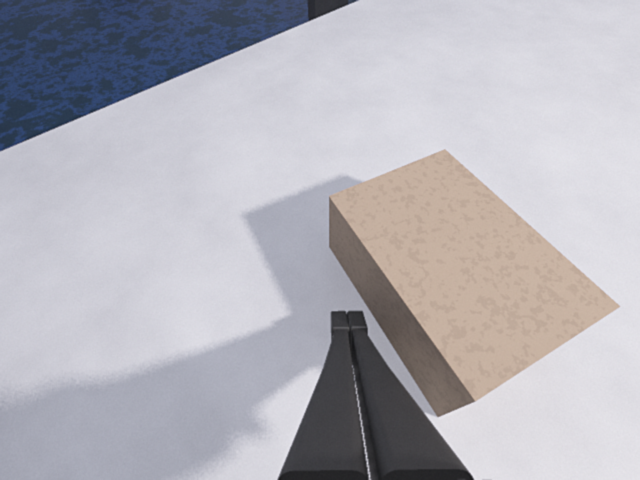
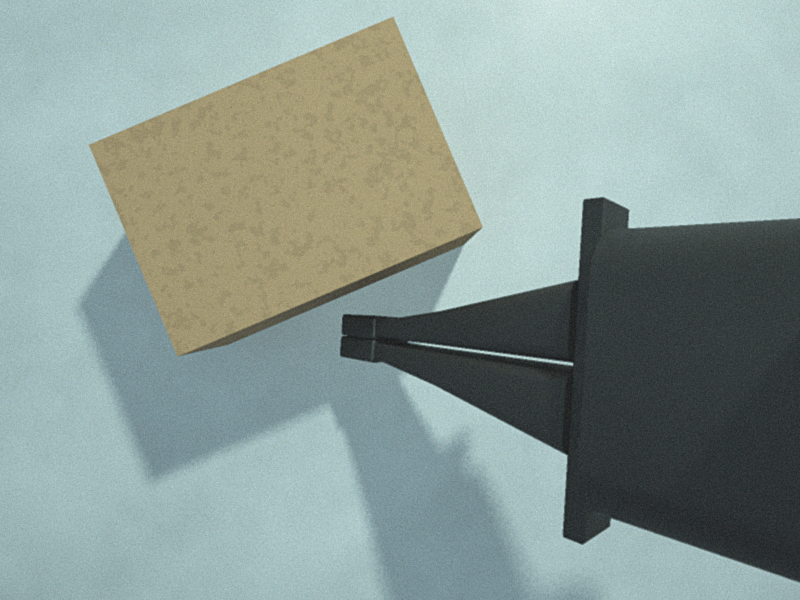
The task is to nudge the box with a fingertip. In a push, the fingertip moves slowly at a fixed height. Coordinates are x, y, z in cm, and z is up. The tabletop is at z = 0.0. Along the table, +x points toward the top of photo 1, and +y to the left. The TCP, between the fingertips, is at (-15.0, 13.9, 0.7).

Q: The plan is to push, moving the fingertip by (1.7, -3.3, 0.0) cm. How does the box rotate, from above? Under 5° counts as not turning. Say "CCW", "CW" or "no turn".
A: no turn

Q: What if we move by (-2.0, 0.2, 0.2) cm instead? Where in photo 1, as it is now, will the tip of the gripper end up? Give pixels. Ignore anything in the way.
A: (345, 368)
